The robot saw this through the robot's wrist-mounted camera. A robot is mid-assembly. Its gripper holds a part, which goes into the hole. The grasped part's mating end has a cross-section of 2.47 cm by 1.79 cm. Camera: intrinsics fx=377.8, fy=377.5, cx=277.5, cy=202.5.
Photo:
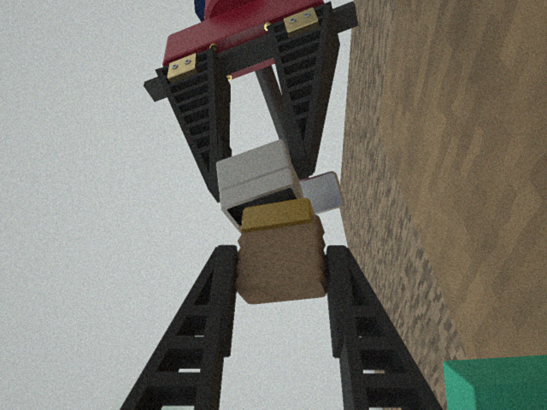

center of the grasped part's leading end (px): [281, 215]
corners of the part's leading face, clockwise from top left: [244, 207], [308, 197], [317, 223], [259, 232]
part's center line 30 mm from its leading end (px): [281, 291]
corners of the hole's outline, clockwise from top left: [225, 209], [291, 187], [303, 213], [244, 232]
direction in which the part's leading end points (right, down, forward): [0.01, -0.80, 0.60]
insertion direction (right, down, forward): [-0.17, -0.79, 0.59]
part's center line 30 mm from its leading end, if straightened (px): [298, 290]
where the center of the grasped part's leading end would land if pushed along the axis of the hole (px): [279, 205]
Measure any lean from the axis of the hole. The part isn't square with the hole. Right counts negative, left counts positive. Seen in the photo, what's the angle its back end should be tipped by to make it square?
-10°
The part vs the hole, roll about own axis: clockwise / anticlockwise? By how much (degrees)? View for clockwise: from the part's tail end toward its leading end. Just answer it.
clockwise, 2°
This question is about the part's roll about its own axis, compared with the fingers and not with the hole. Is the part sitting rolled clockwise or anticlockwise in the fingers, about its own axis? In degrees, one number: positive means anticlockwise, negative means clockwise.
+16
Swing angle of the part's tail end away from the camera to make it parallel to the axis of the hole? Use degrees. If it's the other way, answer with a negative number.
+2
